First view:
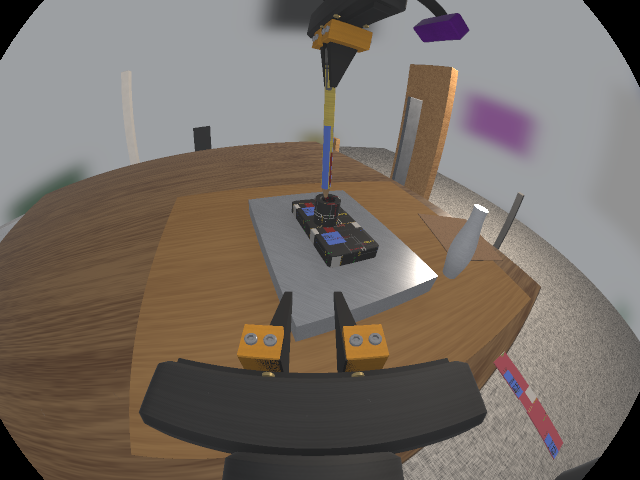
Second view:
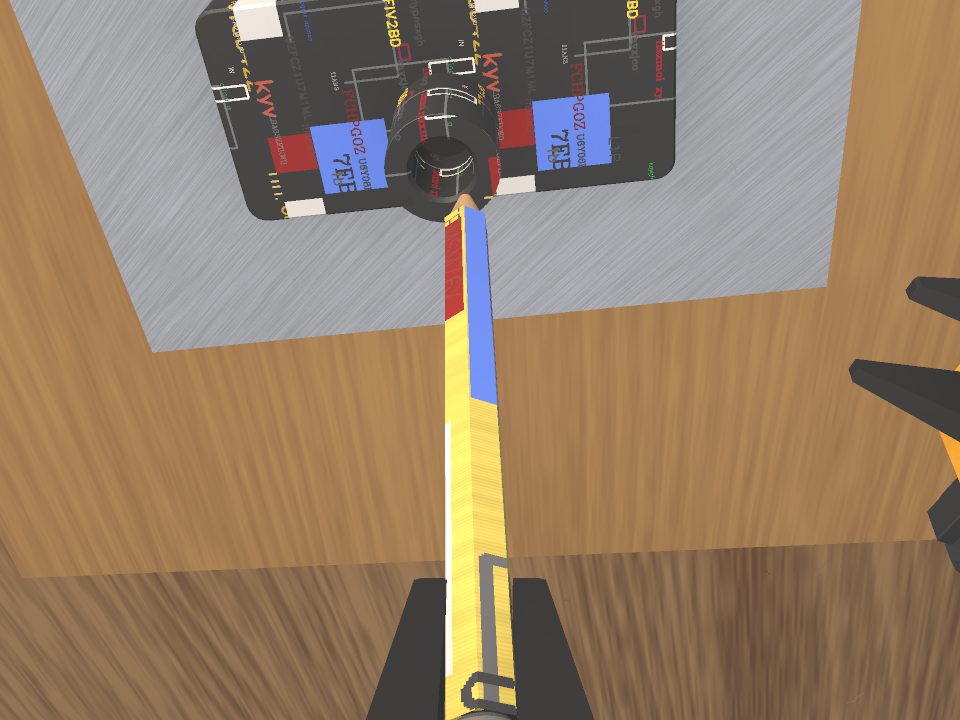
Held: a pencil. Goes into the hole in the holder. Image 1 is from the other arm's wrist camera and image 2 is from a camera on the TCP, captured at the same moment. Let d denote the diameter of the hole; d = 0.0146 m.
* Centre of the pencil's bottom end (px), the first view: (325, 200)
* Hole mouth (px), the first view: (328, 198)
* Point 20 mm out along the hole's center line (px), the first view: (330, 180)
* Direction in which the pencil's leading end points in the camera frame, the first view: [-0.02, 0.78, 0.62]
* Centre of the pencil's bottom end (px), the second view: (464, 191)
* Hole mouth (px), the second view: (442, 170)
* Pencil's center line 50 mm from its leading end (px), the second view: (469, 326)
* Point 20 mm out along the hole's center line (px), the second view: (439, 210)
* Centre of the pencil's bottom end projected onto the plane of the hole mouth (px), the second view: (465, 189)
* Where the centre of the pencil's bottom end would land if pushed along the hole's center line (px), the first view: (325, 201)
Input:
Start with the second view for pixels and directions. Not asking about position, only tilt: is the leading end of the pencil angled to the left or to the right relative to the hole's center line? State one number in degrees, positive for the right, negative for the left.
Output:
-2
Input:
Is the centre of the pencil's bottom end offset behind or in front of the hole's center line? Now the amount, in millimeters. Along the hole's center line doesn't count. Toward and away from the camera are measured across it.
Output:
Behind, 4.4 mm
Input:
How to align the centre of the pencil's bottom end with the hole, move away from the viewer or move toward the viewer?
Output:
Toward
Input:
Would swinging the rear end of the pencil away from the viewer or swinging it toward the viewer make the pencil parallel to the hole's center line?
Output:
Toward
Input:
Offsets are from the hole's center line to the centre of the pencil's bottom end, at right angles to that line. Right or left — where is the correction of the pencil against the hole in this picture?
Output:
Left
